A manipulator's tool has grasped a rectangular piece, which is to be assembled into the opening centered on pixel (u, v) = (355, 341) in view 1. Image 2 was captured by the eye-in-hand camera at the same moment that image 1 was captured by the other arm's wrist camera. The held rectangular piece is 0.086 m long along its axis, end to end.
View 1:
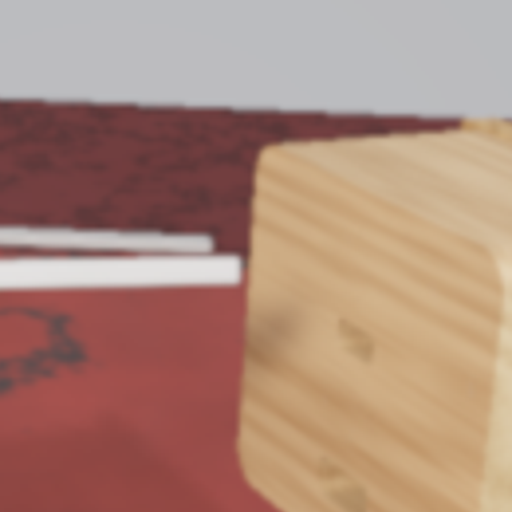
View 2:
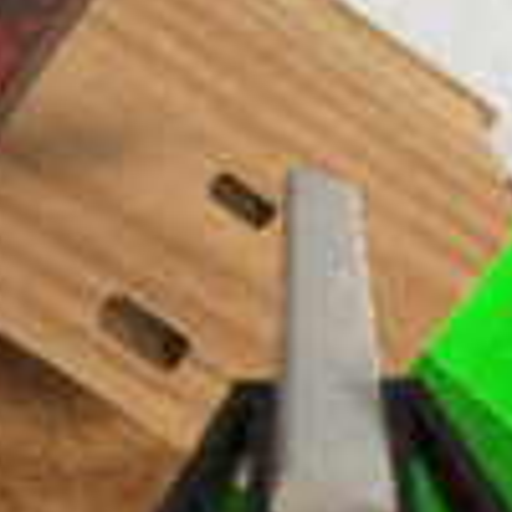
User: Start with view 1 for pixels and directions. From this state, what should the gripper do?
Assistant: Swing the rectangular piece's rear end 5 degrees toward the bottom of the picture and 4 degrees toward the viewer, pivoting on its tip. Roll it 17 degrees clockwise, as seen from its rear end. Move the rectangular piece 0.011 m toward the bottom of the picture and 0.006 m away from the viewer. Then guide it straight in.
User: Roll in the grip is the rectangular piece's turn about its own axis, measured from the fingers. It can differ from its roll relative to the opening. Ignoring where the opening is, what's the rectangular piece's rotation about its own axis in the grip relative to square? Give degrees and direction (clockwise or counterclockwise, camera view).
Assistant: 21° clockwise
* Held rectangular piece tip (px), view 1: [226, 270]
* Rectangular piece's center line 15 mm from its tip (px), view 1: [116, 272]
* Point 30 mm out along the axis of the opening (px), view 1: [157, 366]
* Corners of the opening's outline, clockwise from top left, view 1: [339, 316], [374, 337], [371, 367], [336, 345]
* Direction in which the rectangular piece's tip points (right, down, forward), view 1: [0.94, -0.02, 0.33]
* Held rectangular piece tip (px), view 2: [319, 189]
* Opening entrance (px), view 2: [241, 201]
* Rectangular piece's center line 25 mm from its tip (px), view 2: [322, 252]
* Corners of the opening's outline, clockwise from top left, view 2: [221, 168], [280, 208], [260, 233], [202, 194]
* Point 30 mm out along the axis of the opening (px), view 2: [244, 296]
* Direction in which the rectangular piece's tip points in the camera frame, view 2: [0.05, -0.12, 0.99]
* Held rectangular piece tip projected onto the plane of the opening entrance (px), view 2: [310, 130]
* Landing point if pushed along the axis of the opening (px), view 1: [369, 255]
